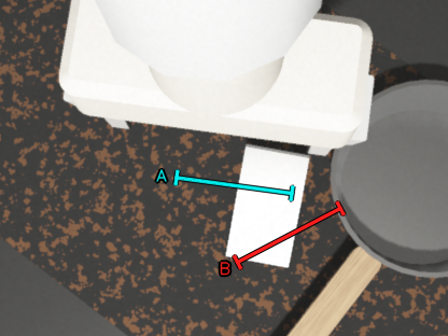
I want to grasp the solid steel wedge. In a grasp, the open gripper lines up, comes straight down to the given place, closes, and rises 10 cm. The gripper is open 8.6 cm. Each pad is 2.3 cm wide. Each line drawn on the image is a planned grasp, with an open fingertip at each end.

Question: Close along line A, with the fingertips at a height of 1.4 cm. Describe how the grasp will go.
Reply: A finger hits the solid steel wedge on the way in.
